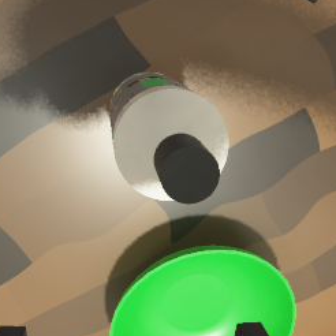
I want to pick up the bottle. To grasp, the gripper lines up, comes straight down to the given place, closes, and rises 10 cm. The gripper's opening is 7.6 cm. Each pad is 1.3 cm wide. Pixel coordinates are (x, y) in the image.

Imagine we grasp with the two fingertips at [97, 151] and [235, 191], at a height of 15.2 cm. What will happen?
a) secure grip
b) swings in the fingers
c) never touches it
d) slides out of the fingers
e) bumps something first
a
